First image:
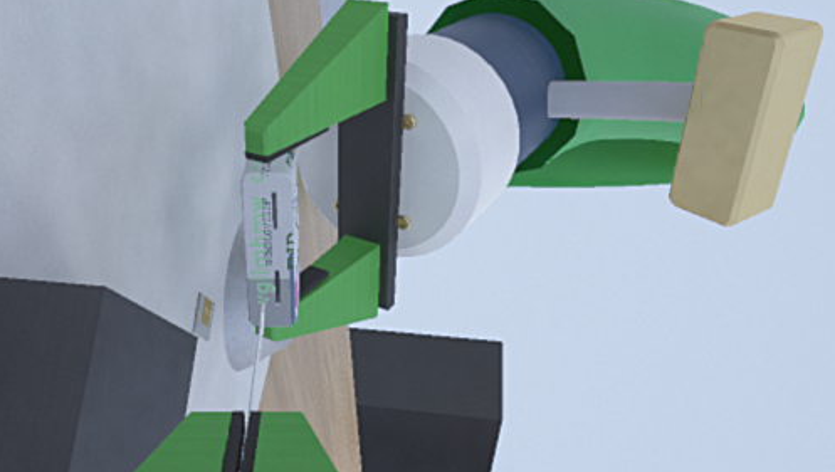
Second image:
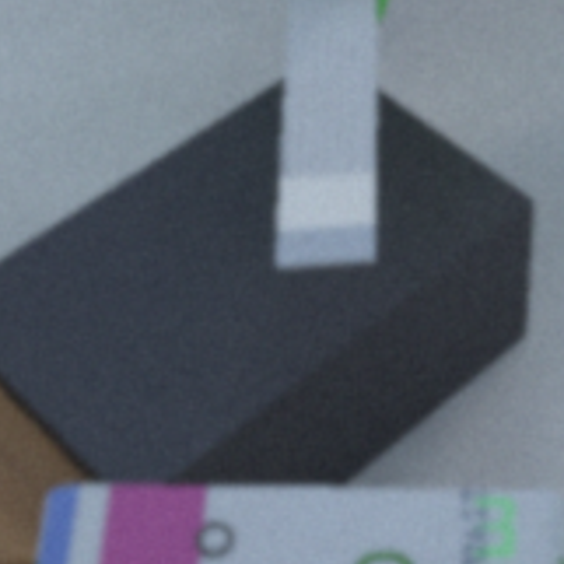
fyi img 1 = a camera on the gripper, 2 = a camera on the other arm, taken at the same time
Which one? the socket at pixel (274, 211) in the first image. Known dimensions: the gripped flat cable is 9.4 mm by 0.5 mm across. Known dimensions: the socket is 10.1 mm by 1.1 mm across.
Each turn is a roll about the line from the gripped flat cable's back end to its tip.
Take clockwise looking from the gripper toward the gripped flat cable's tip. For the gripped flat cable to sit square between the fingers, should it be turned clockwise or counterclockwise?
Counterclockwise

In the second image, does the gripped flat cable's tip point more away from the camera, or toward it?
Toward
